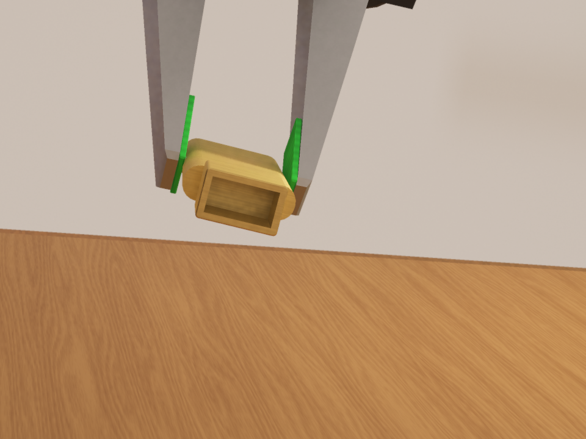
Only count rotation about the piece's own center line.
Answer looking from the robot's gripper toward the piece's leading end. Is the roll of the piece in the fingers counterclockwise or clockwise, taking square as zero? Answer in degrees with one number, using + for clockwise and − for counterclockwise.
-2
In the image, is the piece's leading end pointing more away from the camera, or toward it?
toward
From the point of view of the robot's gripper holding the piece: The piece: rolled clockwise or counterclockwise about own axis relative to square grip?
counterclockwise
